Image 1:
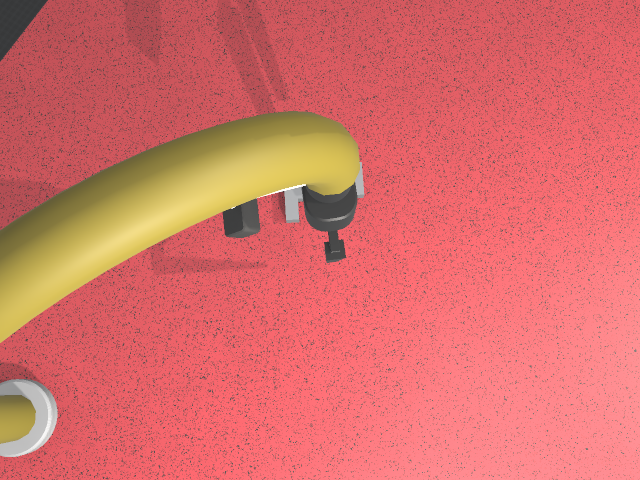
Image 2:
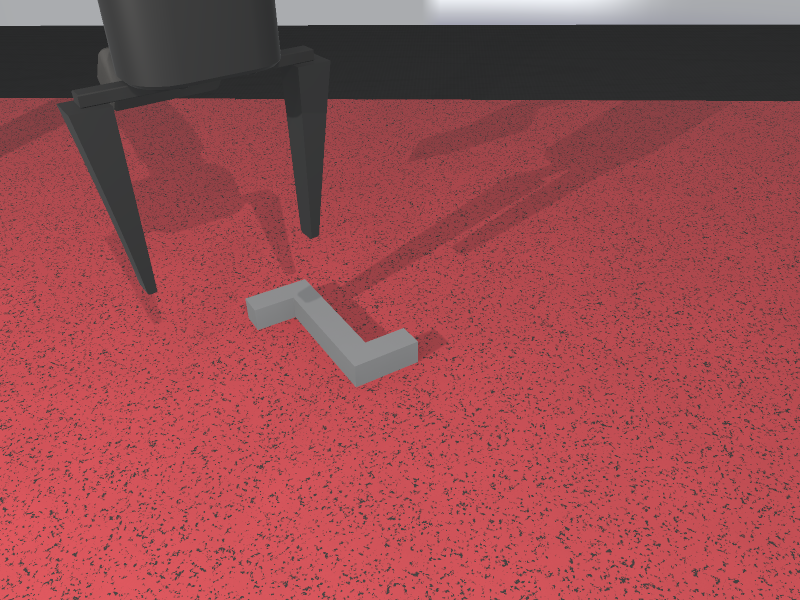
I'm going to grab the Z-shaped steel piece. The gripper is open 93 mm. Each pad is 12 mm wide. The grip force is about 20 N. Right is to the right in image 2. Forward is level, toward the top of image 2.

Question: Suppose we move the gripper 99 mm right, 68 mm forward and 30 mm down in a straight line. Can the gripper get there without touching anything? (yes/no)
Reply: yes
